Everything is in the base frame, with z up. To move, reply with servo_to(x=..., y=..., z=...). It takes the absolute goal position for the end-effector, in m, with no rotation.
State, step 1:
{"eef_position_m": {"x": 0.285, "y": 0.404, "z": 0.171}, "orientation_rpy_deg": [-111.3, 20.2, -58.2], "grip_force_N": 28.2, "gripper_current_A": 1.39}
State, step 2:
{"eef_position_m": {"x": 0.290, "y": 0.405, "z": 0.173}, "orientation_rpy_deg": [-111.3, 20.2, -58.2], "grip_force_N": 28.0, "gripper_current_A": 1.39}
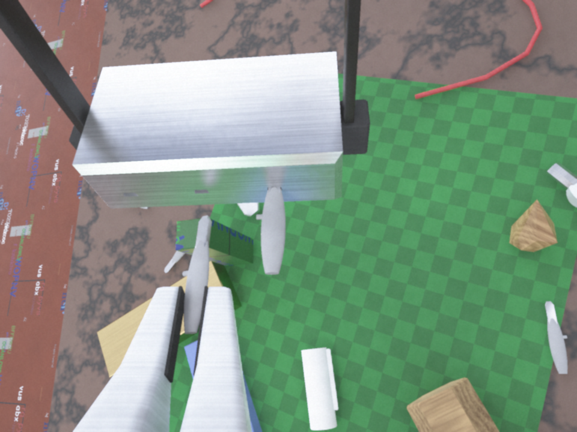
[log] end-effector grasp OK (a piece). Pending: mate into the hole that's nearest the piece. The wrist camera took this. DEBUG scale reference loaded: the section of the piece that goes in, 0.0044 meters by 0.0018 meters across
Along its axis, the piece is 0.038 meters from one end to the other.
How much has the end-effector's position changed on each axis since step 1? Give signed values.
{"x": 0.005, "y": 0.001, "z": 0.002}
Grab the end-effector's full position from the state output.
{"x": 0.290, "y": 0.405, "z": 0.173}
